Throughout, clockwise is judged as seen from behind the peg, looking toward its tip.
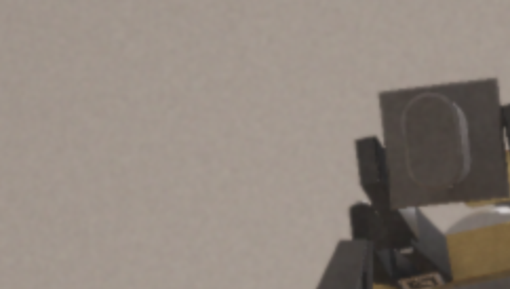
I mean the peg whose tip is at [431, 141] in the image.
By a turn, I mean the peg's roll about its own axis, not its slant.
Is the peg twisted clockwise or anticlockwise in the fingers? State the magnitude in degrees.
7 deg anticlockwise
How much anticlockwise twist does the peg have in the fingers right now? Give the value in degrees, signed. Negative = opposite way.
+7
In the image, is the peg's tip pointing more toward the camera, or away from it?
Toward
